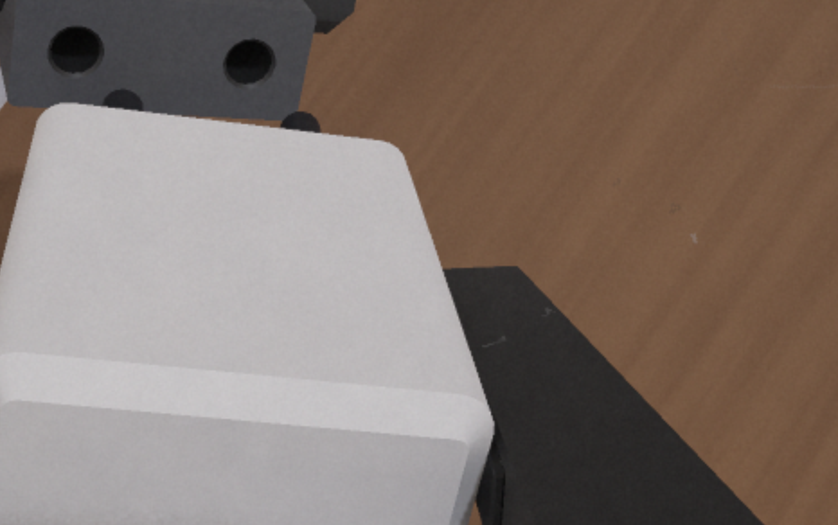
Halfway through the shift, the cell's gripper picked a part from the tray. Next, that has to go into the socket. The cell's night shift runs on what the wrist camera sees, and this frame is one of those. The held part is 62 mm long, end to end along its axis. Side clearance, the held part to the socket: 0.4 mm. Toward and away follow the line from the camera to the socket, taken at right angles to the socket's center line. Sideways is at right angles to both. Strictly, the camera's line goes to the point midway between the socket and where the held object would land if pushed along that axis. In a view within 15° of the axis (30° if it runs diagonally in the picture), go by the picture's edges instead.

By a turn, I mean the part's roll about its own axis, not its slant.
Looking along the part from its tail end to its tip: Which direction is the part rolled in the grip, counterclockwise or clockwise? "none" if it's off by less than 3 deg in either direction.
clockwise
